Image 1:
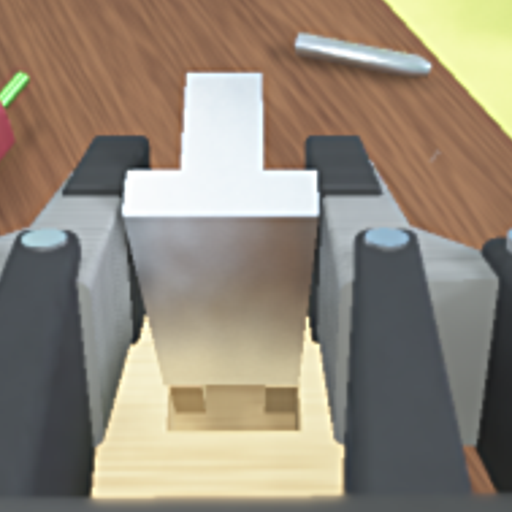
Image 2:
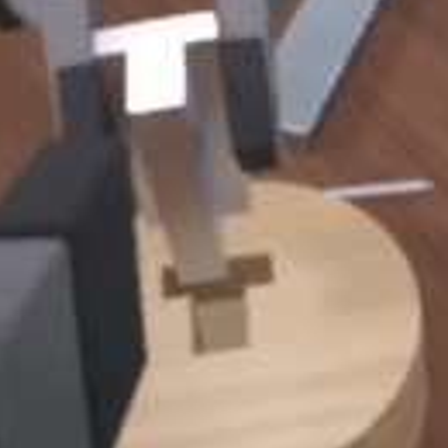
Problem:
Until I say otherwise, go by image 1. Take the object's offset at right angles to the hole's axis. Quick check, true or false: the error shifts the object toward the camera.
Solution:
True
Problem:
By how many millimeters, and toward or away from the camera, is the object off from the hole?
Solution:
1 mm toward the camera.
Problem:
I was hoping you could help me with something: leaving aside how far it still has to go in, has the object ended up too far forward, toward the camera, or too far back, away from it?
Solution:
forward
